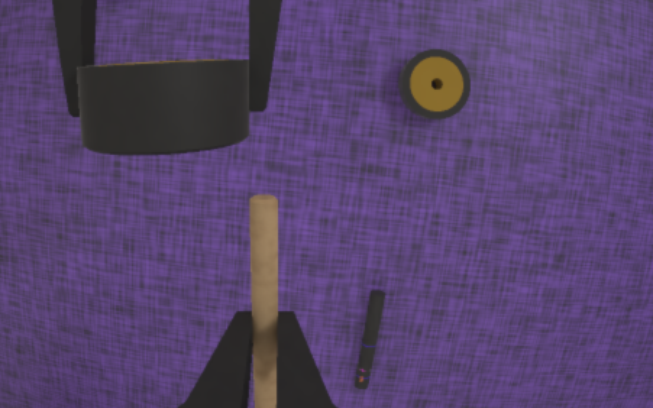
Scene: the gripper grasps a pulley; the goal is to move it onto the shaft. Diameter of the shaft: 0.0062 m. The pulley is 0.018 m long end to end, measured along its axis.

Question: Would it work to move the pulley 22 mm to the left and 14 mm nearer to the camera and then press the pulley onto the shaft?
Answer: No. That move goes the wrong way. Swing the pulley's back end 3 degrees further from the camera, pivoting on its leading end. Shift the pulley 22 mm to the right and 14 mm nearer to the camera. Then push it straight on.
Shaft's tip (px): (263, 196)
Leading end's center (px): (166, 138)
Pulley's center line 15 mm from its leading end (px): (163, 76)
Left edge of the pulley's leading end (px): (84, 143)
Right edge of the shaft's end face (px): (274, 196)
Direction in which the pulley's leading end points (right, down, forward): [0.00, 0.96, 0.28]
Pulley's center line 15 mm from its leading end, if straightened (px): (164, 75)
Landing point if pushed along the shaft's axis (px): (168, 186)
